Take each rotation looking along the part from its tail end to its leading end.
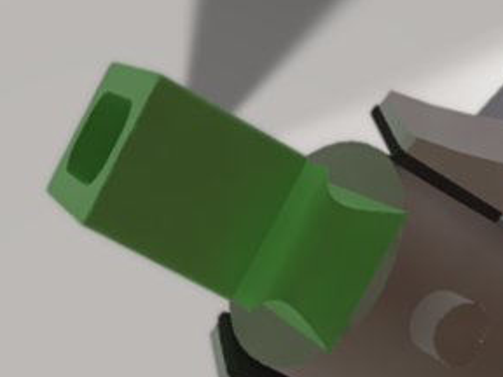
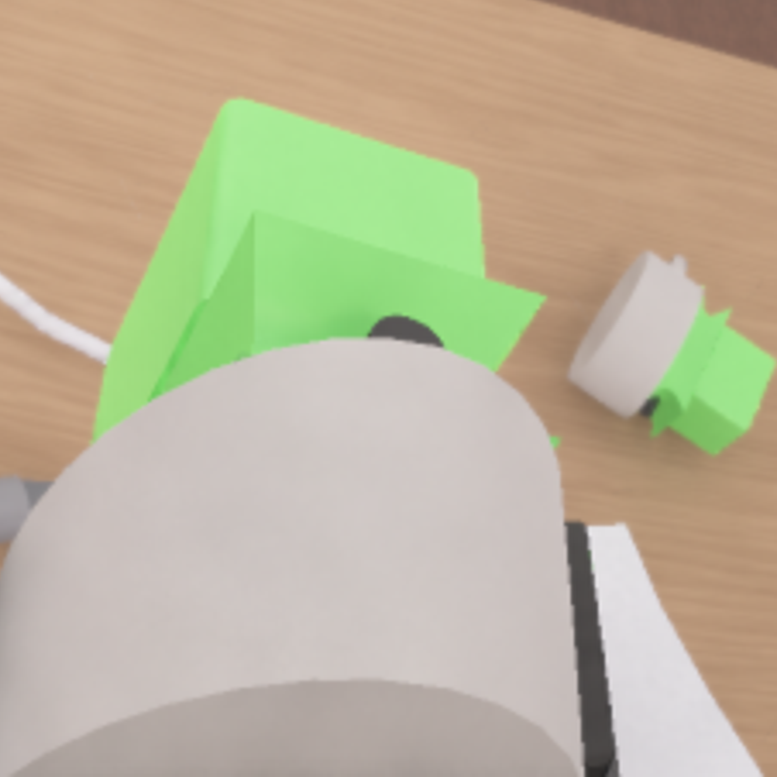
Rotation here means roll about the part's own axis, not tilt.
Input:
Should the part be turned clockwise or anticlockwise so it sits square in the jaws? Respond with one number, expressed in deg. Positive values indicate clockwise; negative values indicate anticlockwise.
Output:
-19
